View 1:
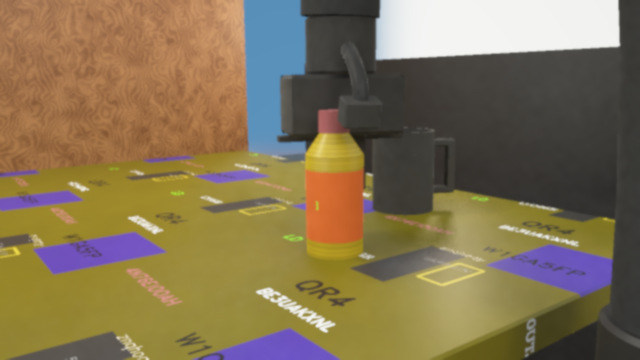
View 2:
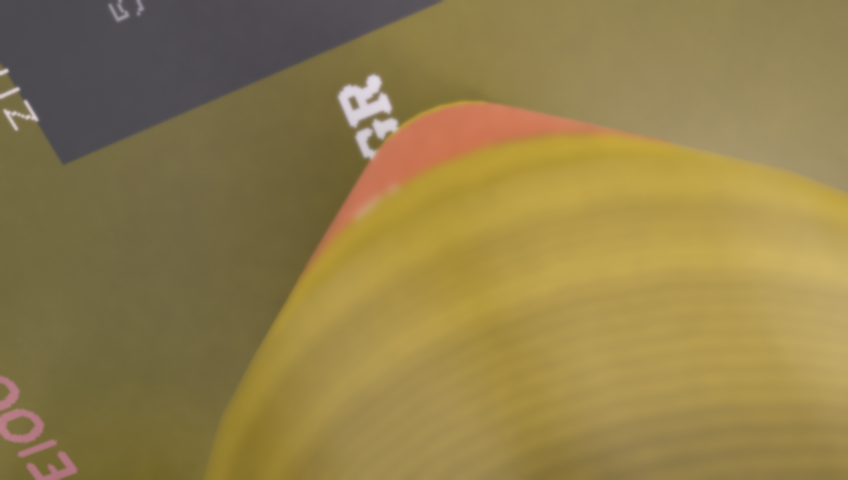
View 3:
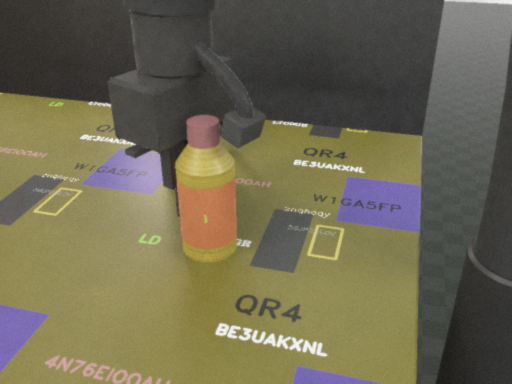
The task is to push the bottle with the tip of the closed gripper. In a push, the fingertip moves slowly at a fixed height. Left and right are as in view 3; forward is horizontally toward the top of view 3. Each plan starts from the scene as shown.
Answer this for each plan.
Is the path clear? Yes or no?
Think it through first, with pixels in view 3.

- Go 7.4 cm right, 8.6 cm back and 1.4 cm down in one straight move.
Path of the gripper's tip: [187, 211] to [257, 274]
Height above the table: 0.9 cm to -0.5 cm
After 0.6 cm, the body of the gripper hits the bottle at [188, 144].
Answer: No

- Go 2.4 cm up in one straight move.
Path of the gripper's tip: [187, 211] to [185, 191]
Height above the table: 0.9 cm to 3.3 cm
Nothing is in the way.
Answer: Yes

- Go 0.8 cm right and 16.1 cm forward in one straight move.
Path of the gripper's tip: [187, 211] to [206, 145]
Height above the table: 0.9 cm to 0.9 cm
After 9.6 cm, a finger hits the mug at [206, 115].
Answer: No

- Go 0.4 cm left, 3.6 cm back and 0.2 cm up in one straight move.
Path of the gripper's tip: [187, 211] to [178, 229]
Height above the table: 0.9 cm to 1.2 cm
After 1.3 cm, the body of the gripper hits the bottle at [189, 143].
Answer: No
